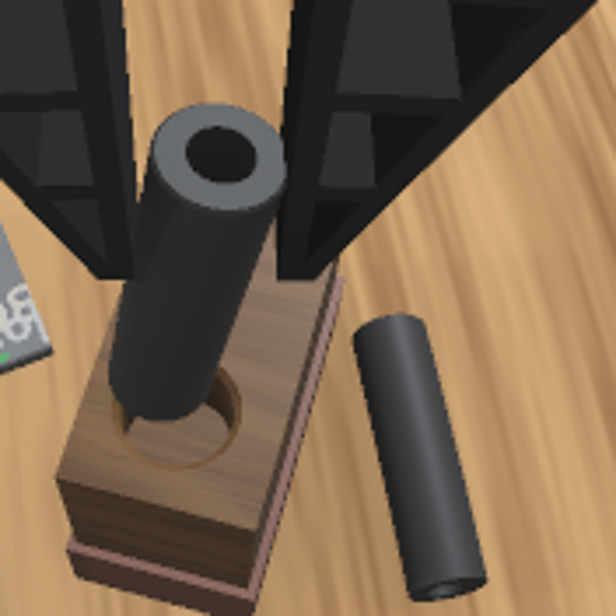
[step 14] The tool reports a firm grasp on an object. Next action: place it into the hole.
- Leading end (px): (159, 375)
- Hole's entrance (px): (176, 409)
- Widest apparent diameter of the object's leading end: 104 px
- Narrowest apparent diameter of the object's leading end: 92 px
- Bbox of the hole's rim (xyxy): [119, 358, 234, 462]
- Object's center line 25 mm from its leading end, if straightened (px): (153, 299)
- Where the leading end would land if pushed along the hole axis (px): (161, 399)
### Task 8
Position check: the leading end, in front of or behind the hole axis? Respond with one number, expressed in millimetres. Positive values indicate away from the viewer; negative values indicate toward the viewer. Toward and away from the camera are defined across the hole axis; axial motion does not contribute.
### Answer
2
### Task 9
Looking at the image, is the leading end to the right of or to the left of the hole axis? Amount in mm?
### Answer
2 mm left
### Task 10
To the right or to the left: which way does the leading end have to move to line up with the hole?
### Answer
Right
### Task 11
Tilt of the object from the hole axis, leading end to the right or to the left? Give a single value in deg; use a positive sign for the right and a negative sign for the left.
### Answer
-9
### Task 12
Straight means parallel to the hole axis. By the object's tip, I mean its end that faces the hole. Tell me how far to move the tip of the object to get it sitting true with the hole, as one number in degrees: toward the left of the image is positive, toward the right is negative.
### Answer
-9°
